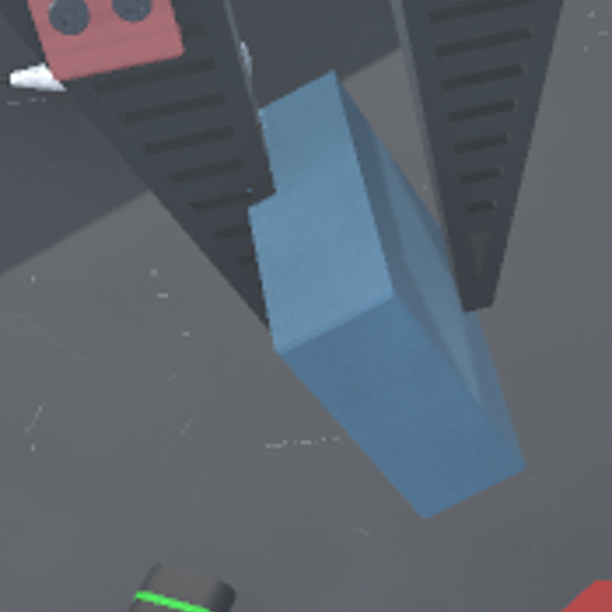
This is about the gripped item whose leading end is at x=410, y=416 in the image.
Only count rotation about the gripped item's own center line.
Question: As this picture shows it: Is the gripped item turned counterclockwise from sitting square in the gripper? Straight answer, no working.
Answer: yes
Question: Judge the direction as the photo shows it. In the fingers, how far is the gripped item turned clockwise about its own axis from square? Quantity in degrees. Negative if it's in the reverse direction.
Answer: -18
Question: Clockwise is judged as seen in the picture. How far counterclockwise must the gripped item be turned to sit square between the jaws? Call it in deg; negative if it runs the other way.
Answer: -18
